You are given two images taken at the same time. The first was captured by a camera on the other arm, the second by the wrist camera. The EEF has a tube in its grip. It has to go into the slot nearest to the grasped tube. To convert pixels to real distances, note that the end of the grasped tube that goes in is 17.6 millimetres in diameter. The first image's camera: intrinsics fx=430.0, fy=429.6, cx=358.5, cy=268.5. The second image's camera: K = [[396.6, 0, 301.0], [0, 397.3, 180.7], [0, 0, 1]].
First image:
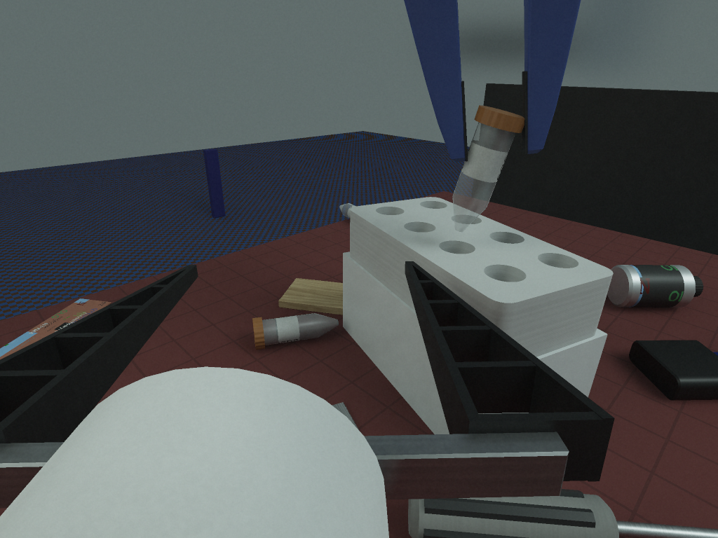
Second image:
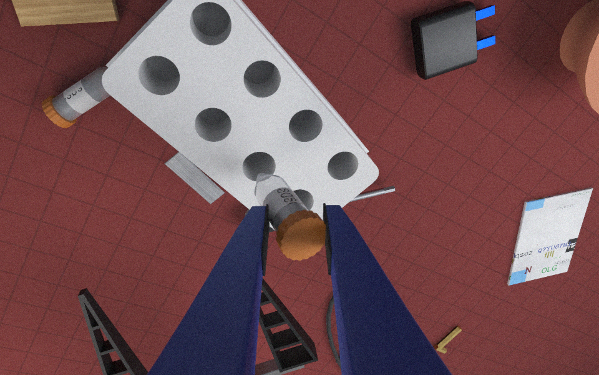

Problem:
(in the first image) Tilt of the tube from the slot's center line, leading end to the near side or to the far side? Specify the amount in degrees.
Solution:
0°
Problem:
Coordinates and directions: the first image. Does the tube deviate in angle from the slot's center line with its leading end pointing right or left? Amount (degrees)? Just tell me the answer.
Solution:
12° left
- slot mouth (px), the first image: (457, 247)
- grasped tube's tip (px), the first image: (459, 230)
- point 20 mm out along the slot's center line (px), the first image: (461, 210)
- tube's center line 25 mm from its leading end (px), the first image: (476, 184)
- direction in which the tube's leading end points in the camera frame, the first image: [-0.22, 0.86, 0.46]
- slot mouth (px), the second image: (259, 166)
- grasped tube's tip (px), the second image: (261, 176)
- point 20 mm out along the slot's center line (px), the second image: (262, 184)
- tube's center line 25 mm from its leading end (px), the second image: (276, 199)
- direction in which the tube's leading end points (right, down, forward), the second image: [-0.40, -0.46, 0.80]
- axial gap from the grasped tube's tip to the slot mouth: 9.7 mm
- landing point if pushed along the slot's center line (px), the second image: (259, 168)
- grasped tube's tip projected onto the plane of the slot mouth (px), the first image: (456, 247)
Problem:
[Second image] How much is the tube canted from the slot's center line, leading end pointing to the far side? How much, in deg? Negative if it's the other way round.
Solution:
-2
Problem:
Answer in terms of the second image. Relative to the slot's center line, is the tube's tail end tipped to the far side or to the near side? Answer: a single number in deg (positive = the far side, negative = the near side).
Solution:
2
